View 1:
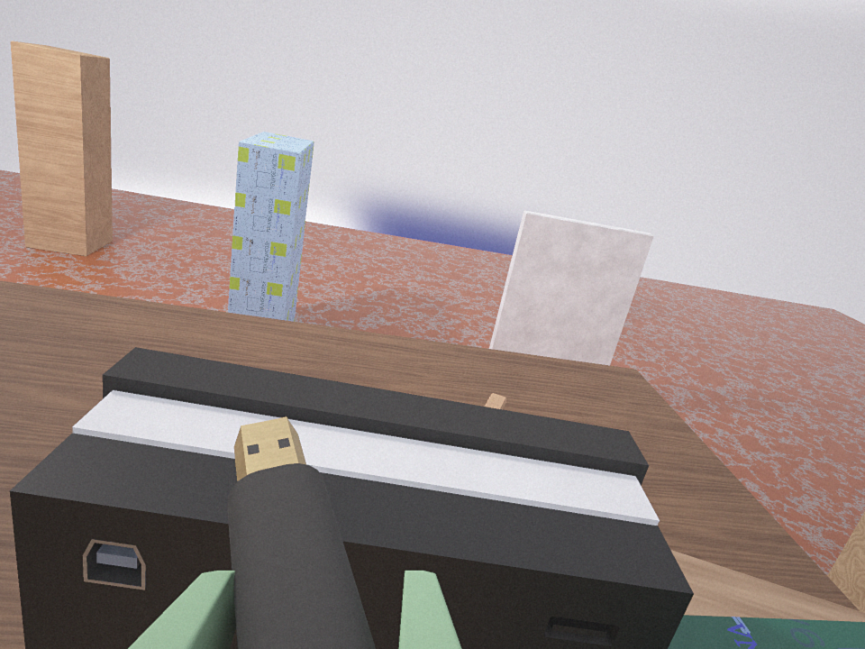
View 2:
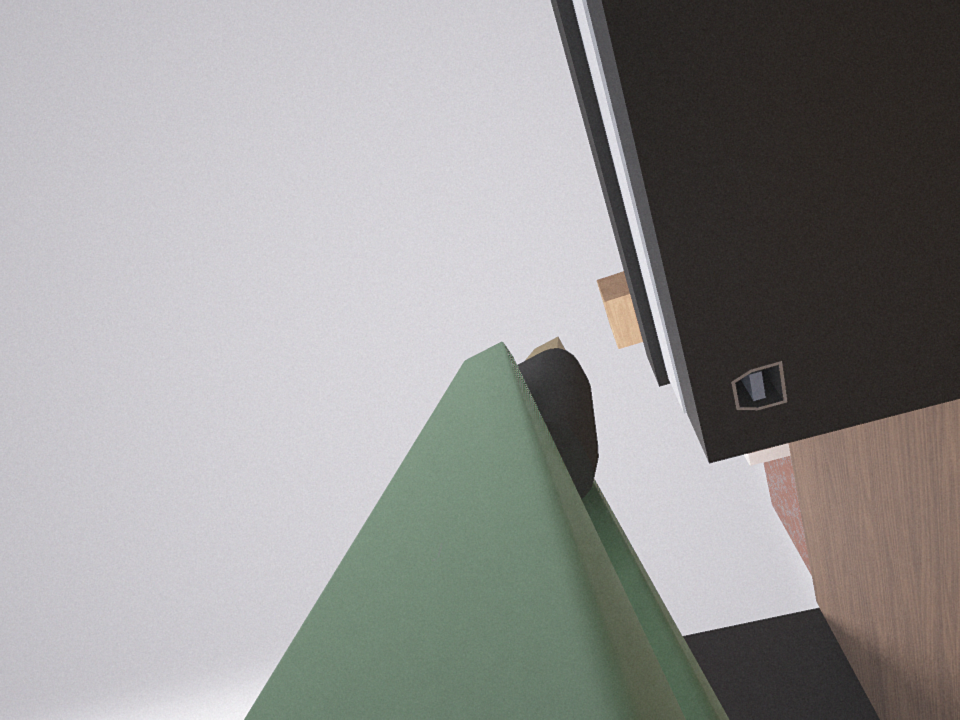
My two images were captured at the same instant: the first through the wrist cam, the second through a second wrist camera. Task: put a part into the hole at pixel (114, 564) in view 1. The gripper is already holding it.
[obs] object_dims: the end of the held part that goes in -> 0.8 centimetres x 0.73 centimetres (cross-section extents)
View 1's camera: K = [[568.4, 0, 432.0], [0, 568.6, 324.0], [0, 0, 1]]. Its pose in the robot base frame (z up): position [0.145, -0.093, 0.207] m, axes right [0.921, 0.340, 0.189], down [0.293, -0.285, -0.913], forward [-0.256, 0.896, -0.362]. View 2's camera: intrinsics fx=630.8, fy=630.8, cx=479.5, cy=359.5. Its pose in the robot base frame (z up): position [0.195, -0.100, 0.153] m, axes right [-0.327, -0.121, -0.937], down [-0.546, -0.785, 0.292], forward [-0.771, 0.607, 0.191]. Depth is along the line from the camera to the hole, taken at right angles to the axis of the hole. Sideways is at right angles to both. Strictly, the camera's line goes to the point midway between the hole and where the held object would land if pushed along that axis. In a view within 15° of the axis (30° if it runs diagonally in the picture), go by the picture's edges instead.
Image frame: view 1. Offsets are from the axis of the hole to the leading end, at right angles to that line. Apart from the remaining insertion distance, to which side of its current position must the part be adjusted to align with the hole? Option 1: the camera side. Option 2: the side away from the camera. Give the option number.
2

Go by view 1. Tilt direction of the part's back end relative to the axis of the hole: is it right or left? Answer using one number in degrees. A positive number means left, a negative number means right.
-19

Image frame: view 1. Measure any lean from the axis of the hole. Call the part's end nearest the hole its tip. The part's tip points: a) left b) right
a

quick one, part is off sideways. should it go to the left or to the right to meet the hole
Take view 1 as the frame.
to the left

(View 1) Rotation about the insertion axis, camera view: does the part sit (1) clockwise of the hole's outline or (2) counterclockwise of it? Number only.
2

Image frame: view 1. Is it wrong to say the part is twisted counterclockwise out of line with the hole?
No
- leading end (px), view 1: (267, 443)
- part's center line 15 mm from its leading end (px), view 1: (282, 524)
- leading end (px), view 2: (550, 367)
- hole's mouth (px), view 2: (759, 388)
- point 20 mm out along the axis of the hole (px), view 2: (805, 462)
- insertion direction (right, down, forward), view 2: [0.00, -0.55, 0.84]
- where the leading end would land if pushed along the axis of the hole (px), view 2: (545, 339)
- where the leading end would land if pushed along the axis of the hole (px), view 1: (283, 408)

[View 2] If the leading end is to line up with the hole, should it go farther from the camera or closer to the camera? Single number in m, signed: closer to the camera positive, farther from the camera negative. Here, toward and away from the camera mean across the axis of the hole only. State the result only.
-0.0278

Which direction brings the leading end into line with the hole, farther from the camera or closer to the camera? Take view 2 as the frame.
farther
